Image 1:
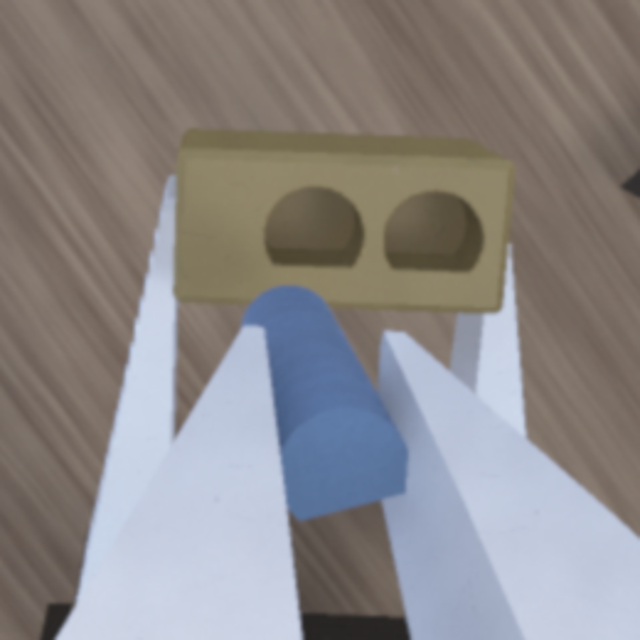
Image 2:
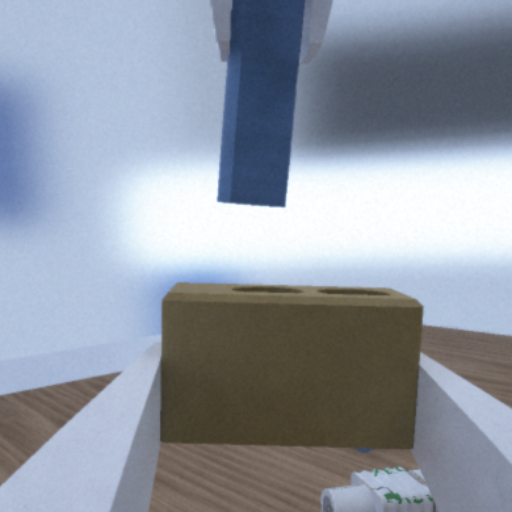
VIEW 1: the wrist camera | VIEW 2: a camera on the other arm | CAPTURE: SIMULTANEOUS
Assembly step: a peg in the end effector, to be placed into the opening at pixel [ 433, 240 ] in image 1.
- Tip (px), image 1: (288, 331)
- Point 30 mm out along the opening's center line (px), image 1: (469, 281)
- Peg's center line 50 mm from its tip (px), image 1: (335, 450)
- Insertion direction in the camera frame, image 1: [0.02, -0.20, 0.98]
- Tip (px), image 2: (251, 204)
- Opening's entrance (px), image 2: (353, 292)
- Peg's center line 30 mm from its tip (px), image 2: (263, 57)
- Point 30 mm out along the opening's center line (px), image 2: (361, 160)
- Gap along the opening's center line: 19.2 mm
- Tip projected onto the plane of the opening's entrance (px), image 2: (248, 294)
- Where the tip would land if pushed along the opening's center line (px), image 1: (281, 300)
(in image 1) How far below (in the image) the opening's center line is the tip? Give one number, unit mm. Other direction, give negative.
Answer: 10.5
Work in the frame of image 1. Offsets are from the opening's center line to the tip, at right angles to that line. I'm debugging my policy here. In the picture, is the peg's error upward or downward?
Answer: Downward
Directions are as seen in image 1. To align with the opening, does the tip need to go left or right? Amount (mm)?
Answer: Right, 25.4 mm
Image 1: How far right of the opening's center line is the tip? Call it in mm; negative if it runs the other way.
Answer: -25.4
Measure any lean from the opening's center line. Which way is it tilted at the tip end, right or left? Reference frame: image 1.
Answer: left
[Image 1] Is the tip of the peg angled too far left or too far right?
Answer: Too far left
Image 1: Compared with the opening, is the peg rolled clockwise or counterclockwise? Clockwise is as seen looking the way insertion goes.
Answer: Counterclockwise
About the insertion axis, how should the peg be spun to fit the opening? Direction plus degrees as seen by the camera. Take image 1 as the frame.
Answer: CW 16.7°
